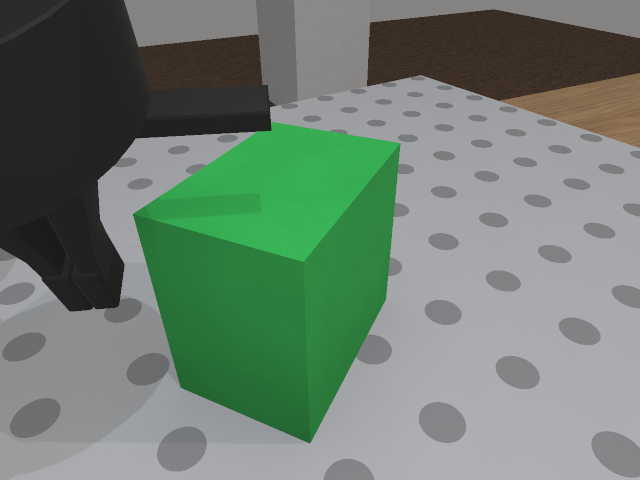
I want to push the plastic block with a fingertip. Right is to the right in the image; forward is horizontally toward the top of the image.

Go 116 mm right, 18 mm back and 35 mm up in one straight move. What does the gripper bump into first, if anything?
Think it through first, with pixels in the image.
Path of the gripper's tip: [97, 286] to [450, 230]
Height above the table: 33 mm to 68 mm
After 13 mm, a finger hits the plastic block at [133, 214].
Answer: The plastic block
